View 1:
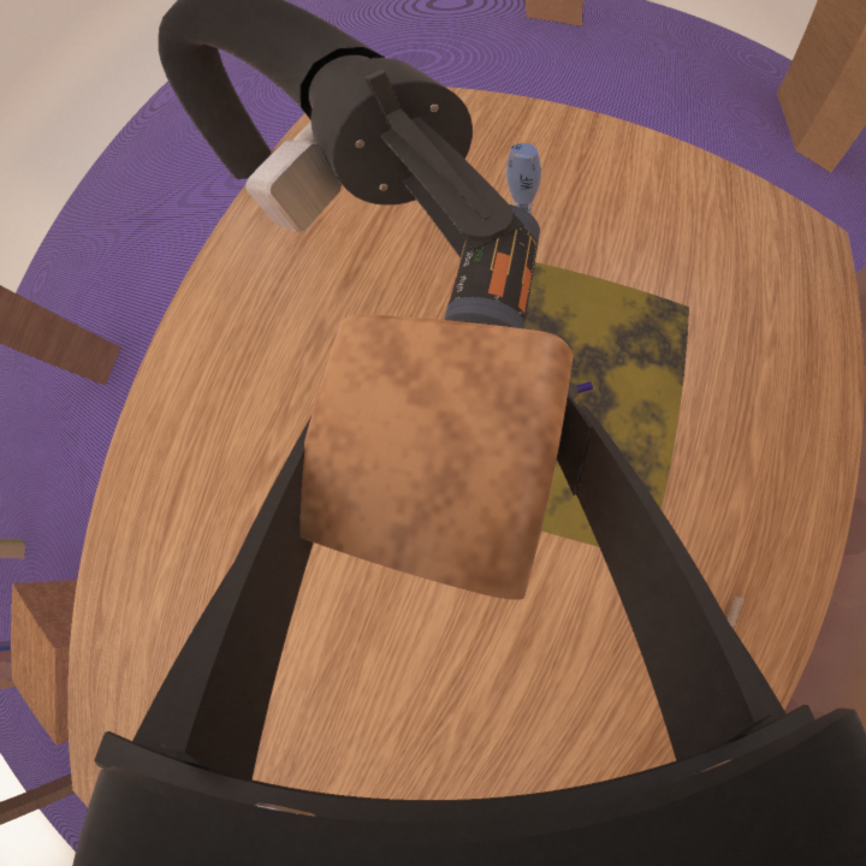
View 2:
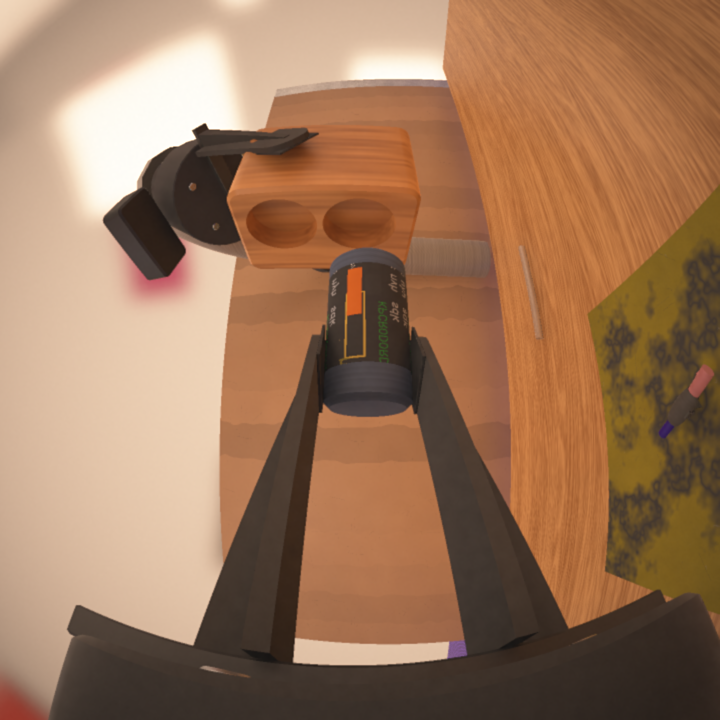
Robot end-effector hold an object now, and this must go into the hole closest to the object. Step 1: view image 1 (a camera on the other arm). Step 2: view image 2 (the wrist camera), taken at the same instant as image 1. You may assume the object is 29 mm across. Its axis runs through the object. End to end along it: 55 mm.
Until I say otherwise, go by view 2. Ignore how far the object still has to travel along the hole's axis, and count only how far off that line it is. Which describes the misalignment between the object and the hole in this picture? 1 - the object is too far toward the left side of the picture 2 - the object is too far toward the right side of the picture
2
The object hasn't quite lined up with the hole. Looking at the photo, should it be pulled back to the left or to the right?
It should be pulled back to the left.
